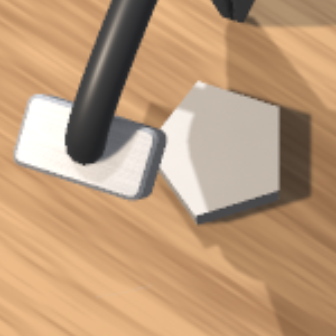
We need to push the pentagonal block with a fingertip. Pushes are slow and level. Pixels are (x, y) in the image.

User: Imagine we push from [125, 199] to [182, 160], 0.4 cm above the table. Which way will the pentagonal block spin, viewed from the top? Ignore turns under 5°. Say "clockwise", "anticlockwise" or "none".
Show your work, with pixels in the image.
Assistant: In the image, it goes mostly right.
The center of mass is at [219, 153].
The push's line passes above the center of mass.
Pushing right, above the center of mass, turns it clockwise.
Answer: clockwise
